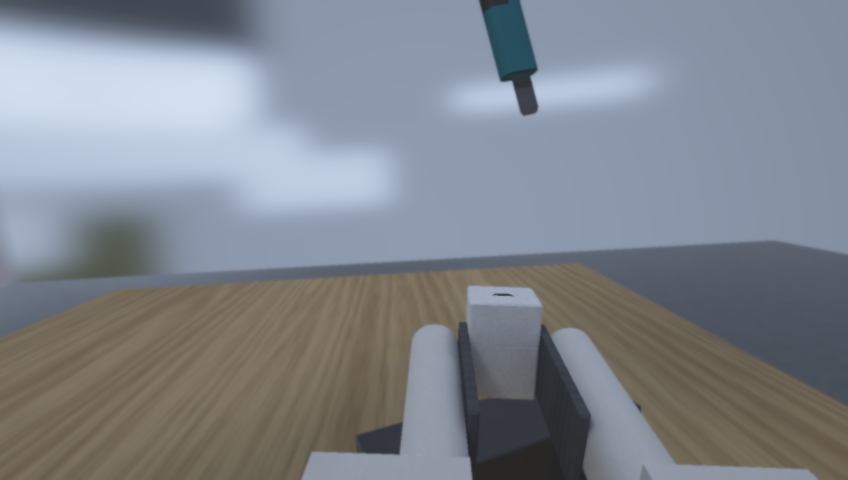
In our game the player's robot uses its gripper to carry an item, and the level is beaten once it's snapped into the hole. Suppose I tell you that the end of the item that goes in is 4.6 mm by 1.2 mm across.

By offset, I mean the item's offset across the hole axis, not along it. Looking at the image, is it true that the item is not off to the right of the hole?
No

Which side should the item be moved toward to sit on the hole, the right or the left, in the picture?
left

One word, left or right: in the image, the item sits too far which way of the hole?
right

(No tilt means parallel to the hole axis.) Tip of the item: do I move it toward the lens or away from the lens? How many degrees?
Away from the lens, 8.3°

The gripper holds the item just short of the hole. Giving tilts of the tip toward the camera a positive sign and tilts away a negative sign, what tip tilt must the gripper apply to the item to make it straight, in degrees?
-8.3°

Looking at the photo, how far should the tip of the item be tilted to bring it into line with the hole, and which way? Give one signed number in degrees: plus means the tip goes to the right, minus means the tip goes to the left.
-18.0°

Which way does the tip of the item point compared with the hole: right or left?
Right

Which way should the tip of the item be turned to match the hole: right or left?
Left
